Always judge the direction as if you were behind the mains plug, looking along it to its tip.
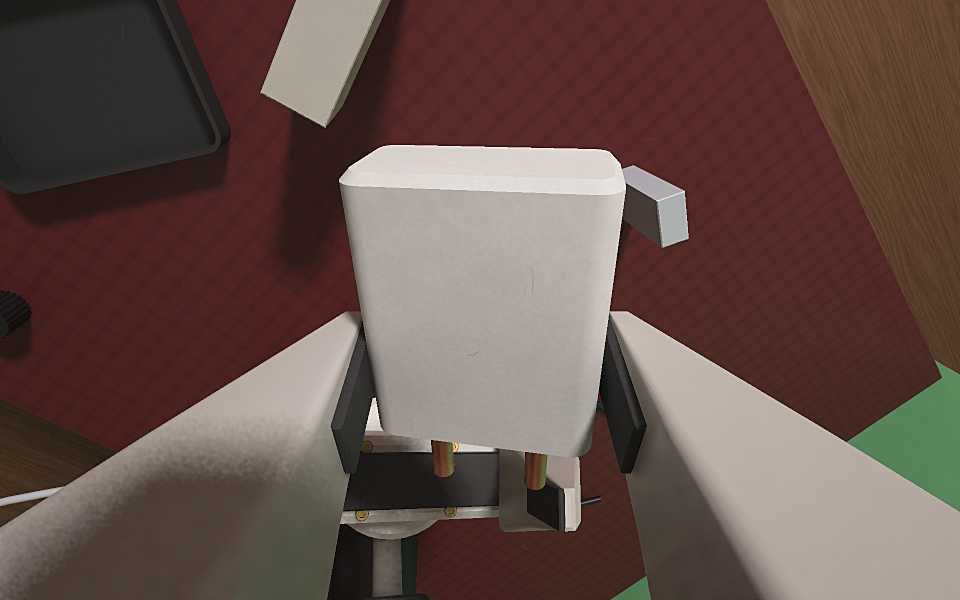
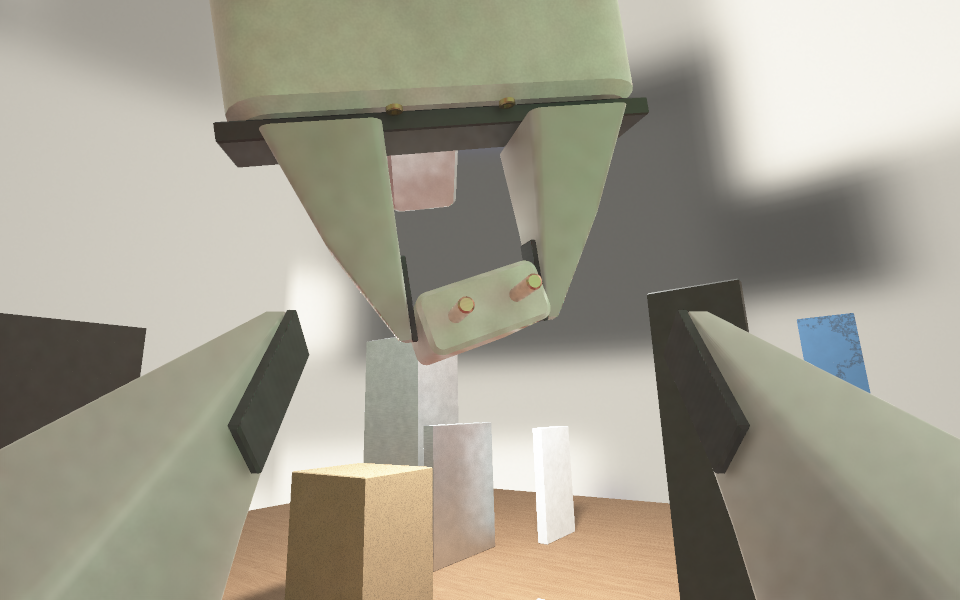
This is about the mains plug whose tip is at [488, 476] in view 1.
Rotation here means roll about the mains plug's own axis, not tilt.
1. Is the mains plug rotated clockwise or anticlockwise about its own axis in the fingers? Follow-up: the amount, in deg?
clockwise, 10.4°
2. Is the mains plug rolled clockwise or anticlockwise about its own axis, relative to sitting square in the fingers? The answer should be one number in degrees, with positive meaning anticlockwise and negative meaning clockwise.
-10.4
